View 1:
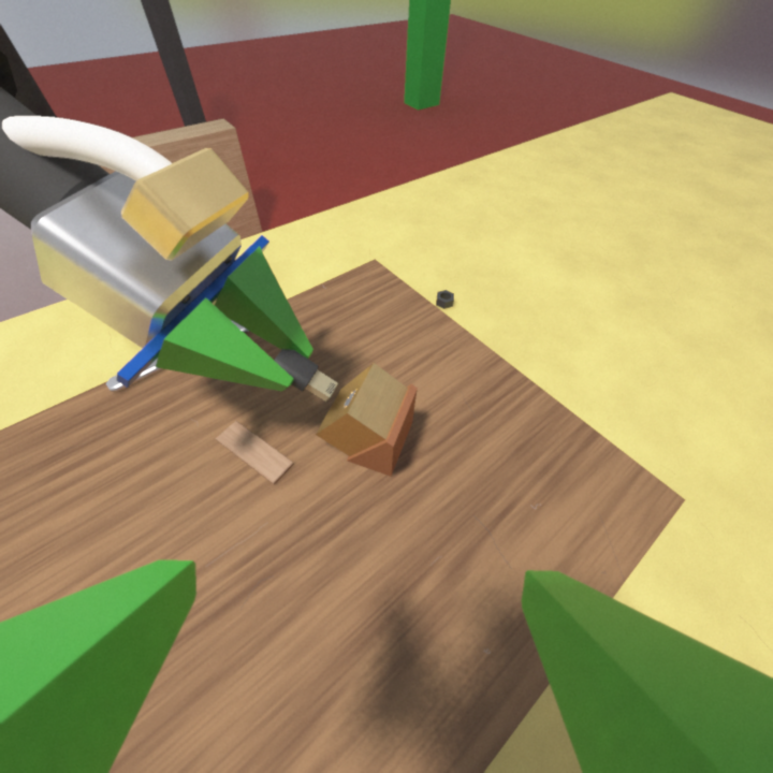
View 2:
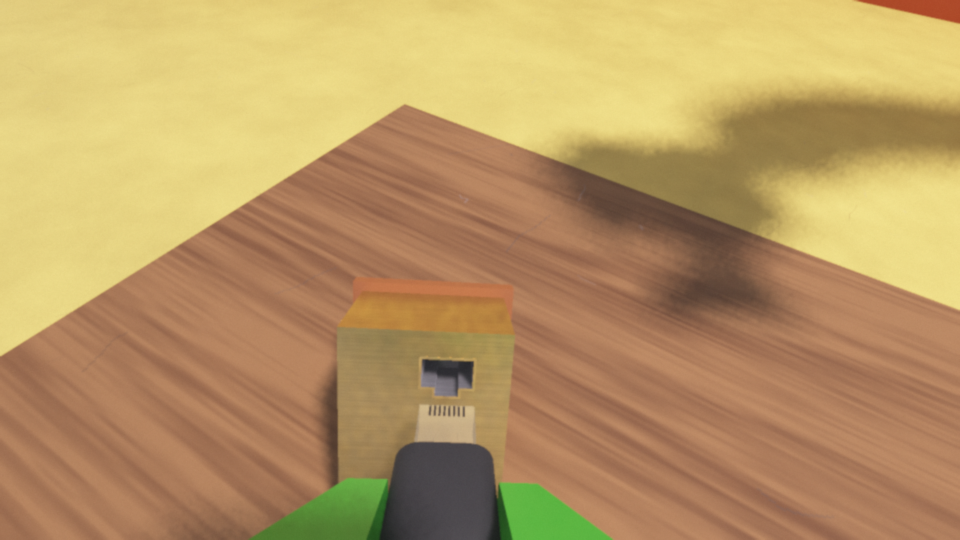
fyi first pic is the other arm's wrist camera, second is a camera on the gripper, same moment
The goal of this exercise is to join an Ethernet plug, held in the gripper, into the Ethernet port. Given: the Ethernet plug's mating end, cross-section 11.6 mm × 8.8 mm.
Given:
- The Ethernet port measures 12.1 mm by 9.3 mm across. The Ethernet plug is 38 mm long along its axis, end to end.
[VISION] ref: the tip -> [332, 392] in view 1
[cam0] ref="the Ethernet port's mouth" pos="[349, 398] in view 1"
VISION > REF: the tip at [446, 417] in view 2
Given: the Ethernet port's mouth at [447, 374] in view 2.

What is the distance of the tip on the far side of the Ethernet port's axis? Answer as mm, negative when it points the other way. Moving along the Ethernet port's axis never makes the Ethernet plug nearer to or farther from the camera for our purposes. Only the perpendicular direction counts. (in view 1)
4
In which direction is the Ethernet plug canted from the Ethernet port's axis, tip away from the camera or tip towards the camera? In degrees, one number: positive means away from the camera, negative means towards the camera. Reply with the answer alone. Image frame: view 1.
-4
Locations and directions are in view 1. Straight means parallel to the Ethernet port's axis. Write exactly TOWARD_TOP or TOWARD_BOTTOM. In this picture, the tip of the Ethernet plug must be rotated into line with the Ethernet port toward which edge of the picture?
TOWARD_BOTTOM
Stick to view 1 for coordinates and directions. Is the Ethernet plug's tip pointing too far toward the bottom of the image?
No
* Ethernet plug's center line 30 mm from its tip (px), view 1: [289, 365]
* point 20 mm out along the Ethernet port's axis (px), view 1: [322, 380]
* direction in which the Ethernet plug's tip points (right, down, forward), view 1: [0.81, 0.54, 0.23]
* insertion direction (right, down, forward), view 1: [0.77, 0.57, 0.29]
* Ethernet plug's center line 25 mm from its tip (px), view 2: [441, 512]
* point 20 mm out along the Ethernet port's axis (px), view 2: [444, 422]
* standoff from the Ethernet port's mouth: 10 mm
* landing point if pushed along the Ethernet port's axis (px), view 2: [447, 393]
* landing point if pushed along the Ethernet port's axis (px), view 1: [346, 402]
